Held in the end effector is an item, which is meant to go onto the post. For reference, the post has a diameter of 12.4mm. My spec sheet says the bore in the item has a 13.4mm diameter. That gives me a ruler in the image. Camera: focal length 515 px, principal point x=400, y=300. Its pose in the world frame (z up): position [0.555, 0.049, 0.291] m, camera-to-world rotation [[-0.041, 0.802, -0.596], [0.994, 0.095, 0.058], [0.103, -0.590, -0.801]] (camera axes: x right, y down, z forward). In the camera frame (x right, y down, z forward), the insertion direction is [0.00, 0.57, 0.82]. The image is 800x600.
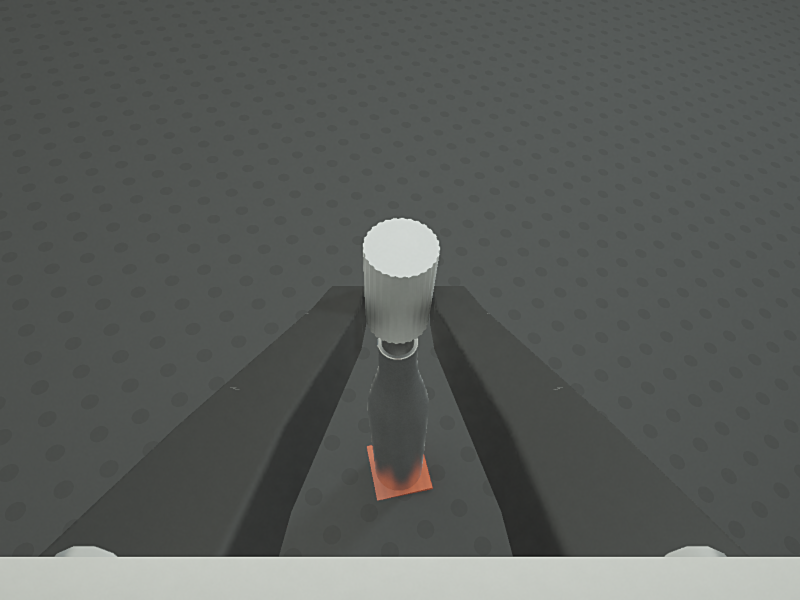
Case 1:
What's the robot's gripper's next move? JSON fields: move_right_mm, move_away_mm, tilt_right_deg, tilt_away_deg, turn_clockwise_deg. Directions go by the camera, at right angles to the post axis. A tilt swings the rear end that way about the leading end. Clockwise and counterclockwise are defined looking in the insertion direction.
{"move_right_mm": 0.1, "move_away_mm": -0.8, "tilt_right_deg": -2, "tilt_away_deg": 1, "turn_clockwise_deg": 0}
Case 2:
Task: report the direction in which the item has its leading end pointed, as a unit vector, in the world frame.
[-0.05, 0.06, -1.00]
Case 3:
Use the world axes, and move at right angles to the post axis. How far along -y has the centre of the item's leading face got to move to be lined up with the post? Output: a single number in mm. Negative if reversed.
0
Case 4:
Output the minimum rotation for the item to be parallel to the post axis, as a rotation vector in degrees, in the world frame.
[2, -1, 0]
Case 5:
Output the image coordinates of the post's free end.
x=397, y=341
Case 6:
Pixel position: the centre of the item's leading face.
x=397, y=315
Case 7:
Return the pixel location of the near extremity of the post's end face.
x=397, y=359
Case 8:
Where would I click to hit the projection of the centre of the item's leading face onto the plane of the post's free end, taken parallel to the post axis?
x=397, y=339
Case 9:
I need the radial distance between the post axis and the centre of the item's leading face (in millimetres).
1 mm
